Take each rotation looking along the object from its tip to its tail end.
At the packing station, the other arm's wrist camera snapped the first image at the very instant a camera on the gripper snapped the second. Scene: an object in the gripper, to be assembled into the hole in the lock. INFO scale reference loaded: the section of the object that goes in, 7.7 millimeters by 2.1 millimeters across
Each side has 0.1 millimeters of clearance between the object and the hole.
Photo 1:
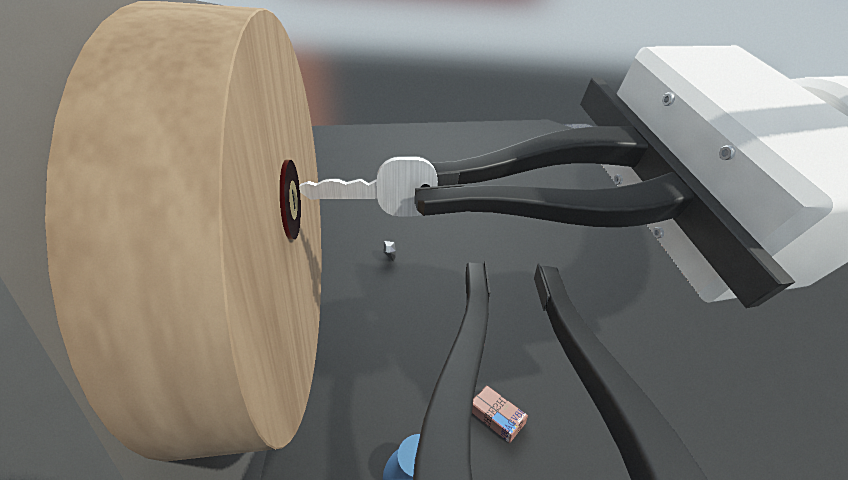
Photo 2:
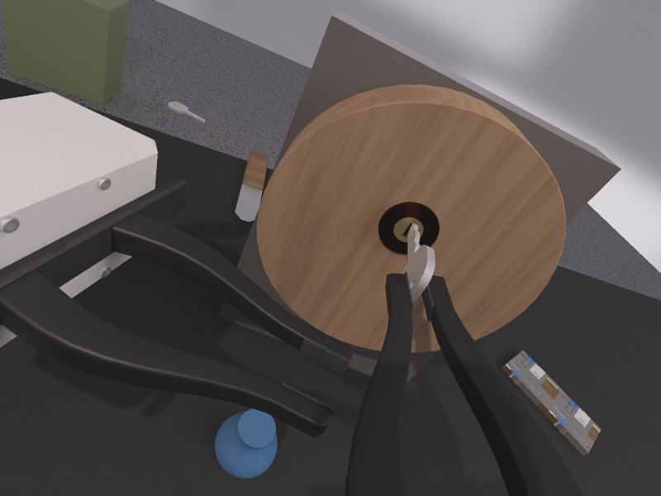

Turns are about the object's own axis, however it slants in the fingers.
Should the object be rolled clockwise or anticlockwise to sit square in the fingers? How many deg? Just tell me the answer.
clockwise, 21°

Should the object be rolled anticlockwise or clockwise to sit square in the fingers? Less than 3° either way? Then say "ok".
clockwise
